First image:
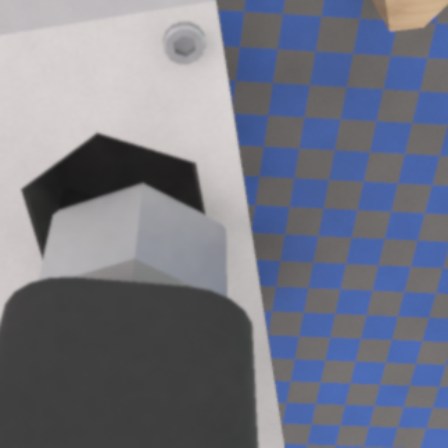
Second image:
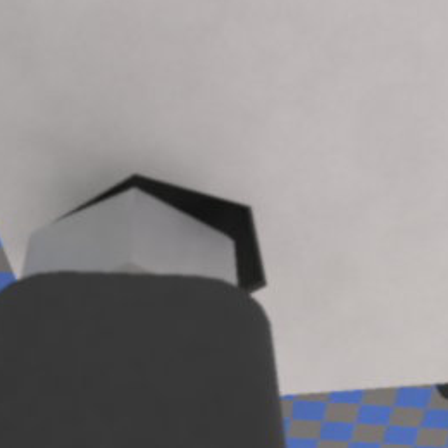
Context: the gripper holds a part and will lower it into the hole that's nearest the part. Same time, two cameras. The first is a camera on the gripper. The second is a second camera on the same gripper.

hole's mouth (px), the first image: [117, 217]
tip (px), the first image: [138, 248]
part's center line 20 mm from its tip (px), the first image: [126, 361]
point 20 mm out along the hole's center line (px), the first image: [111, 305]
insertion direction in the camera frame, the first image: [-0.02, -0.43, 0.90]
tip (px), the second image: [130, 276]
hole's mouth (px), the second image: [158, 256]
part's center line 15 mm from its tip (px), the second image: [125, 363]
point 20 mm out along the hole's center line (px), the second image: [147, 387]
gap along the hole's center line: 5.2 mm
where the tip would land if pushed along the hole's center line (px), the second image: [133, 245]
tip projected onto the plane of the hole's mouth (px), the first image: [139, 227]

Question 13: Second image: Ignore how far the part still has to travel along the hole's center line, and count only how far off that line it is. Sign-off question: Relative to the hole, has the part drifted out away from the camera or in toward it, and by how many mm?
In toward the camera, 1.9 mm

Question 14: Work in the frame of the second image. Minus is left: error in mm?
-3.6 mm

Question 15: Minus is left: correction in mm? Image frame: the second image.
3.6 mm

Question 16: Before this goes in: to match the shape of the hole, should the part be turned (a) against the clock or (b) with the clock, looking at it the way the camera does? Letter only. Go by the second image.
a

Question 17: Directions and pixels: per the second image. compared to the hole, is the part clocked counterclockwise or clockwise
clockwise

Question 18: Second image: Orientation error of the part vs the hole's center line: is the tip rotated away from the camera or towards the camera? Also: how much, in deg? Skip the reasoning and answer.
10 degrees away

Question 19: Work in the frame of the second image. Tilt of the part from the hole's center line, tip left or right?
left

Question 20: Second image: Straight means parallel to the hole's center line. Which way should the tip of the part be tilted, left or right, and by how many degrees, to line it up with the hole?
Right, 2 degrees

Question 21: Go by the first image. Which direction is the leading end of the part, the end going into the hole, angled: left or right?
right

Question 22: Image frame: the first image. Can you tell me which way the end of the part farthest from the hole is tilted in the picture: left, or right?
Left

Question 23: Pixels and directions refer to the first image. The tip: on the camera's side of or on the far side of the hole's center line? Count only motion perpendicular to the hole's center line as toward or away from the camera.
far side

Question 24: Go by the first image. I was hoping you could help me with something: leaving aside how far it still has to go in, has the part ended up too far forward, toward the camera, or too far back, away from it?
back
